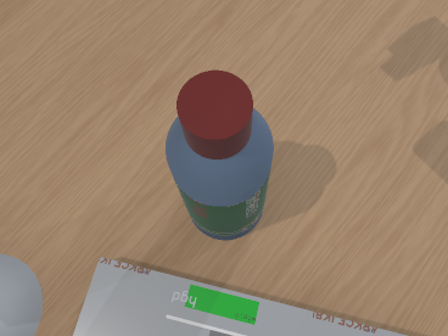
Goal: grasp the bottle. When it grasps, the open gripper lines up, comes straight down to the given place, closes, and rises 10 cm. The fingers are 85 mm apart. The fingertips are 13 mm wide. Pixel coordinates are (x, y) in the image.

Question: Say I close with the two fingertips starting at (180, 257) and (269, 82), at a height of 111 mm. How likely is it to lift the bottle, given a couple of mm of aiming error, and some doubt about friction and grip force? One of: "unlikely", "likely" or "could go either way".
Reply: could go either way
